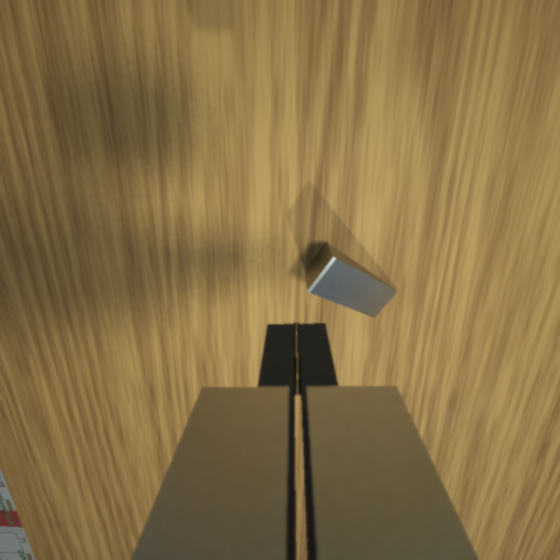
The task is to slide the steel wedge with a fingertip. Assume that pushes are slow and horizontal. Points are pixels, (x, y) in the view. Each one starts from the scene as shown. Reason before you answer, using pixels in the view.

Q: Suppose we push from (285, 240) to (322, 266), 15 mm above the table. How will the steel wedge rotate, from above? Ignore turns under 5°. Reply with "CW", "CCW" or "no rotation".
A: Center of mass: (343, 279)
The line of the push goes through the center of mass.
That leaves almost no lever to turn it.
Answer: no rotation

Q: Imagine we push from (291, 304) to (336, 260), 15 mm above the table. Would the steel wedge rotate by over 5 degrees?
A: Center of mass: (343, 279)
Looking along the push, its line passes 14 mm left of the center of mass.
Pushing on the left turns it clockwise.
Answer: Yes

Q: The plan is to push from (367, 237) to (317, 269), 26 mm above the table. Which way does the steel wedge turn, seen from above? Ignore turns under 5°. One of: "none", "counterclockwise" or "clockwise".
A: Center of mass: (343, 279)
Looking along the push, its line passes 20 mm right of the center of mass.
Pushing on the right turns it counterclockwise.
Answer: counterclockwise

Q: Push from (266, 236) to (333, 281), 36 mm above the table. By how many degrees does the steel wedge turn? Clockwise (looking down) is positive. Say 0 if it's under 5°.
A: Center of mass: (343, 279)
The line of the push goes through the center of mass.
That leaves almost no lever to turn it.
Answer: 0

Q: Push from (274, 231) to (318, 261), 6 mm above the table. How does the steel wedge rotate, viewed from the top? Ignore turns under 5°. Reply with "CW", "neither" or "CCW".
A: Center of mass: (343, 279)
The line of the push goes through the center of mass.
That leaves almost no lever to turn it.
Answer: neither

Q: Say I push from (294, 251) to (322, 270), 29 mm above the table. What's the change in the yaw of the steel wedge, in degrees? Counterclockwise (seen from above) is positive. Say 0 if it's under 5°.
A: Center of mass: (343, 279)
The line of the push goes through the center of mass.
That leaves almost no lever to turn it.
Answer: 0

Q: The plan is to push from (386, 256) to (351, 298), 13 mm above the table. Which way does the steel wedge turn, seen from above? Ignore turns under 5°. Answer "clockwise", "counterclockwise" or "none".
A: Center of mass: (343, 279)
Looking along the push, its line passes 14 mm left of the center of mass.
Pushing on the left turns it clockwise.
Answer: clockwise

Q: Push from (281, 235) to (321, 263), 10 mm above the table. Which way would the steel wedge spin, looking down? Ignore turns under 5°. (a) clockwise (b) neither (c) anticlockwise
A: Center of mass: (343, 279)
The line of the push goes through the center of mass.
That leaves almost no lever to turn it.
Answer: b
